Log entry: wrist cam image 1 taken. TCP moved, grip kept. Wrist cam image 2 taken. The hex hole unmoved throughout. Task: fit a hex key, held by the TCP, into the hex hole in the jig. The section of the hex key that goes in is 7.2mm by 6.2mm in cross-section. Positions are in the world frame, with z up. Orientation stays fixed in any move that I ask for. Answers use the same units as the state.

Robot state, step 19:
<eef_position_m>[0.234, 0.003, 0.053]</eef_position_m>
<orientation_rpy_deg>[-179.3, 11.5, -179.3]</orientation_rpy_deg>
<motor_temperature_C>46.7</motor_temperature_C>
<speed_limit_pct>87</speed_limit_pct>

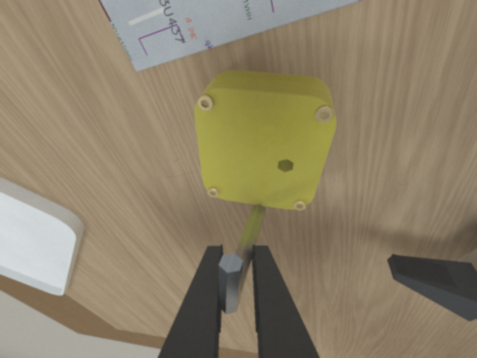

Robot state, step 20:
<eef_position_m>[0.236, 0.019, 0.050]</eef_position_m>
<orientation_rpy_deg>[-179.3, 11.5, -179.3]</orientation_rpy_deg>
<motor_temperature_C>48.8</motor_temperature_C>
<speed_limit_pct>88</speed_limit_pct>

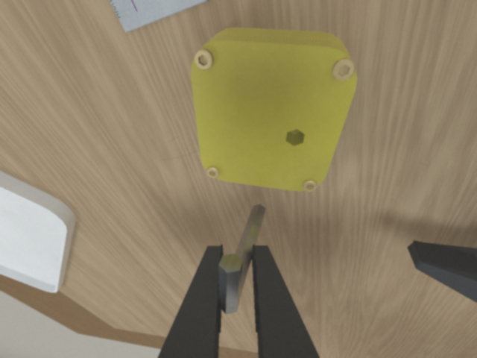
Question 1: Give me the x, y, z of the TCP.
[0.236, 0.019, 0.050]
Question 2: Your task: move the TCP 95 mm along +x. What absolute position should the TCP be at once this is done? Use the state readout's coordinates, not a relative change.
[0.331, 0.019, 0.050]
